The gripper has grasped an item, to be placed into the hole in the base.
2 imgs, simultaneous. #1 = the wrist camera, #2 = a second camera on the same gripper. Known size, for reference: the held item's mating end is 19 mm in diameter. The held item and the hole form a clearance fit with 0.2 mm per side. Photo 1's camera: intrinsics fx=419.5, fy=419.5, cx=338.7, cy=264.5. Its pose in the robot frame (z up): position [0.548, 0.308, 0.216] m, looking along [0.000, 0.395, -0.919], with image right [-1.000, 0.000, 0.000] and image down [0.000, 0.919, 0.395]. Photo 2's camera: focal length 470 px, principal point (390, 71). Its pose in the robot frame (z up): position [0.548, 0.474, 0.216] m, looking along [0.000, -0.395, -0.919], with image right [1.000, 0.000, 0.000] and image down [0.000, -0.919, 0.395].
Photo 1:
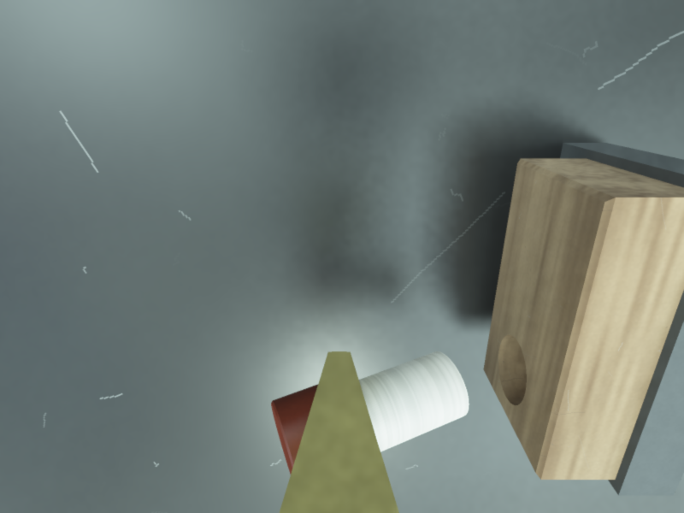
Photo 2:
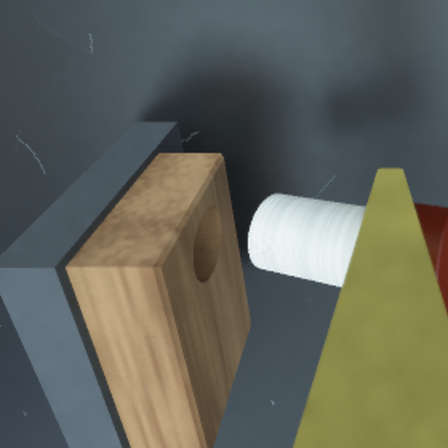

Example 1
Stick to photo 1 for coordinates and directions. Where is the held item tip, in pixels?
(447, 383)

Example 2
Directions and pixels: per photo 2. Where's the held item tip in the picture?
(271, 230)

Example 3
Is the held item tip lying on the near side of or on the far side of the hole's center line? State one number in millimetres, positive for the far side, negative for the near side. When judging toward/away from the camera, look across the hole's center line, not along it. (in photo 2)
-3.4

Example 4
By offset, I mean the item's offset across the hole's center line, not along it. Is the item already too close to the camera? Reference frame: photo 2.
Yes

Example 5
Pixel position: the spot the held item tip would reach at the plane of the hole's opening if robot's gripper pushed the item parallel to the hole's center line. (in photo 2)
(205, 230)

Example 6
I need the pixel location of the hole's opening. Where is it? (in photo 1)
(511, 369)

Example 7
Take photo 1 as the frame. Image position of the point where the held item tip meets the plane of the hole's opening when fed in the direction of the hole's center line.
(509, 383)

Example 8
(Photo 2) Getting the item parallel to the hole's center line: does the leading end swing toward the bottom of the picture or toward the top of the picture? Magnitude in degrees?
down, 9°

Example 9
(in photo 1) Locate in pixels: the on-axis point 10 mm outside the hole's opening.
(475, 369)

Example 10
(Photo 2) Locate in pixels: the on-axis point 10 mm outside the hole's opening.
(245, 243)

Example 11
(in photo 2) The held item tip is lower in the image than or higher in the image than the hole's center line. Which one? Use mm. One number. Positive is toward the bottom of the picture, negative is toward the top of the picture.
-3.2

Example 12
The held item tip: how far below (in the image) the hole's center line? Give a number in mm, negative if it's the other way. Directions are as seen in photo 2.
-3.2

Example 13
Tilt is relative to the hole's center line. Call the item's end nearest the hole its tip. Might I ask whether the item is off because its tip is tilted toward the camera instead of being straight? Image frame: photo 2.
No

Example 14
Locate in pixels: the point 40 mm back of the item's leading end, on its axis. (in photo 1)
(317, 435)

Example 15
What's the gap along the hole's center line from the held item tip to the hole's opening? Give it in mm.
17.5 mm

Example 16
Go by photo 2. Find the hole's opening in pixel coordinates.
(208, 243)
